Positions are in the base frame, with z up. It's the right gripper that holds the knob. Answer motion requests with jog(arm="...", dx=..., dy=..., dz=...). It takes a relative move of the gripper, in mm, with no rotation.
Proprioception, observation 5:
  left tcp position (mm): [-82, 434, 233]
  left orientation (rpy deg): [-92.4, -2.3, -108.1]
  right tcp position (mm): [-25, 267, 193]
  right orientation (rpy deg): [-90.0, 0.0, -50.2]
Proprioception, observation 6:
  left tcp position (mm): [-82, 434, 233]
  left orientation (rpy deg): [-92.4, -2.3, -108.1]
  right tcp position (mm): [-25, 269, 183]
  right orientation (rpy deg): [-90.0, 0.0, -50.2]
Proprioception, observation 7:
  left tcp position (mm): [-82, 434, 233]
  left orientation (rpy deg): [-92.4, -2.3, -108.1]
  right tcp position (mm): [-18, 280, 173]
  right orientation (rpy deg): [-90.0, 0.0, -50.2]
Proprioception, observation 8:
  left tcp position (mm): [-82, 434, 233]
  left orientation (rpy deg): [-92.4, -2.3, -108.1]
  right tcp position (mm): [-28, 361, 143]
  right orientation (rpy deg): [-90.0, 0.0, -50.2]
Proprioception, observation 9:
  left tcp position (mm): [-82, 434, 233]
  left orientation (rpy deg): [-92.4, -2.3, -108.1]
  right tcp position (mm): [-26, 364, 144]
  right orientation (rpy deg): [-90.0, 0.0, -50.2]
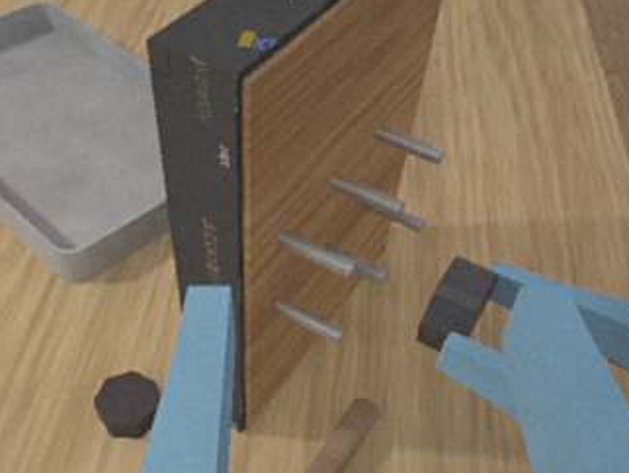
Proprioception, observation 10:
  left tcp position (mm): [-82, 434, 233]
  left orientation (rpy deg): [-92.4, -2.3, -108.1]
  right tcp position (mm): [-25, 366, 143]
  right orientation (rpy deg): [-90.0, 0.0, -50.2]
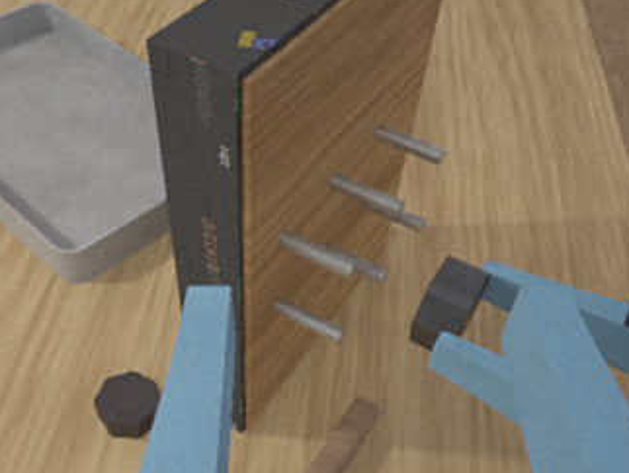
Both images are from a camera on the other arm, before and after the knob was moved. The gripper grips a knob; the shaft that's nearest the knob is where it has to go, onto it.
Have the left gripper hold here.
jog(arm="left", dx=0, dy=0, dz=0)

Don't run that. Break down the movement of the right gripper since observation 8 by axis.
[3, 5, 0]

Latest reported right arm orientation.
[-90.0, 0.0, -50.2]
